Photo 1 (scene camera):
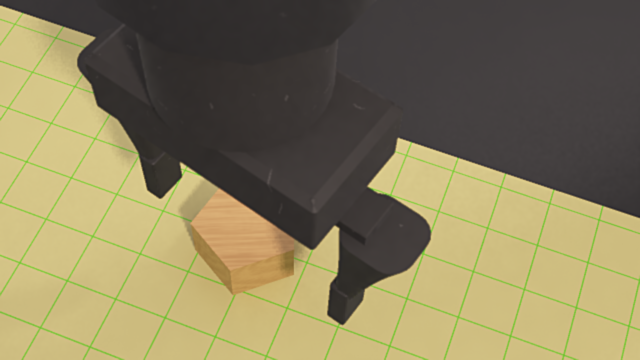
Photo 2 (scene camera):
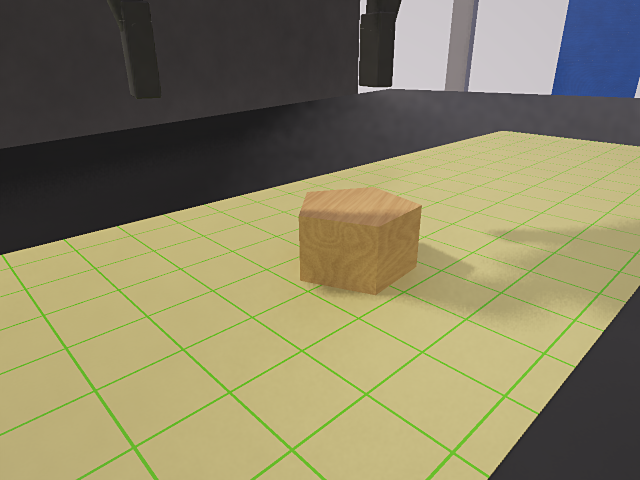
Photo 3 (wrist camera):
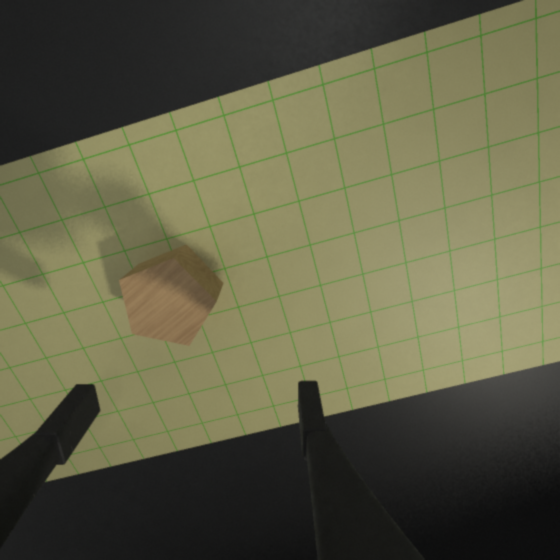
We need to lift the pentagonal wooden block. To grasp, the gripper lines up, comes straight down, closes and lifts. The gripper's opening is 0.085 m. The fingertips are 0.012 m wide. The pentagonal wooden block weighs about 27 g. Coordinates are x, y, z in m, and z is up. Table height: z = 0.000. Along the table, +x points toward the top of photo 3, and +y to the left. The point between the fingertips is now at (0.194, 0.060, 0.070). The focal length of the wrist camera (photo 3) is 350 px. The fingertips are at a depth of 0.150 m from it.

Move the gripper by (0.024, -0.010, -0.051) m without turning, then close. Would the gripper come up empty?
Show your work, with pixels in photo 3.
Open fingertips: (153, 299) and (311, 297)
Their height above the table: 0.019 m
Way in: a finger hits the pentagonal wooden block at (133, 293).
Answer: Yes

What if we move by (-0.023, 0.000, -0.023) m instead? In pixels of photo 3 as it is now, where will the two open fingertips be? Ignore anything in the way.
(127, 404) and (294, 401)

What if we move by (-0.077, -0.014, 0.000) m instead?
(153, 522) and (322, 519)

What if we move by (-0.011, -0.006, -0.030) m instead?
(140, 375) and (304, 373)

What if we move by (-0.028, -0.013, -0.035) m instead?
(161, 398) and (316, 395)

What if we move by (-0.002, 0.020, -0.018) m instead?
(74, 376) and (252, 373)

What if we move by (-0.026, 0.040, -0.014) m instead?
(39, 423) and (214, 421)

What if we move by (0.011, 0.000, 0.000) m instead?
(93, 375) and (298, 373)
